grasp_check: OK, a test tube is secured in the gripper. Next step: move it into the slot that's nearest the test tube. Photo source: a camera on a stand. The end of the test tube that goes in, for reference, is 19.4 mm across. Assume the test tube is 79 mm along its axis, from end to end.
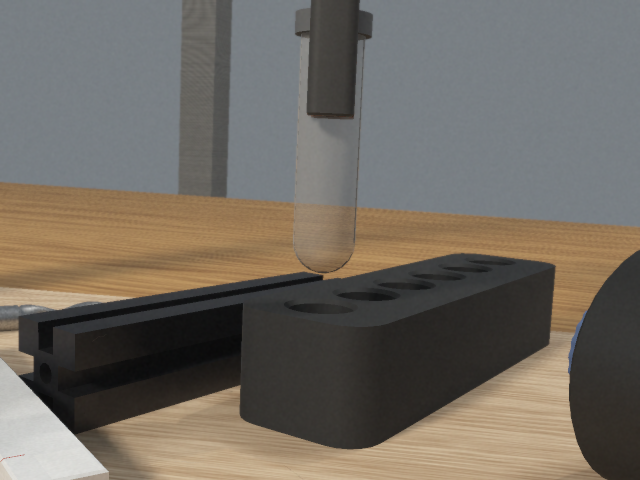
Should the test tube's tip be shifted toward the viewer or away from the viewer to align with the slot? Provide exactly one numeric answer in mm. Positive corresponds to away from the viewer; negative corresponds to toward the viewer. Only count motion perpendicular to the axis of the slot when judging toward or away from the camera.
0.0
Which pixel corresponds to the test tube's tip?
(322,272)
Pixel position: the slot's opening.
(321,305)
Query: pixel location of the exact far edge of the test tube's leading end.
(322,271)
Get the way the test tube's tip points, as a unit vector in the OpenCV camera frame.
[-0.04, 0.99, 0.13]
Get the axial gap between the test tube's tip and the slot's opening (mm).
10.7 mm
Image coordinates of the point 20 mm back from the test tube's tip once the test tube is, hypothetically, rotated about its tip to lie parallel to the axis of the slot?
(325,208)
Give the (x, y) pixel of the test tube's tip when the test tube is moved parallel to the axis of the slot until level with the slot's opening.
(321,305)
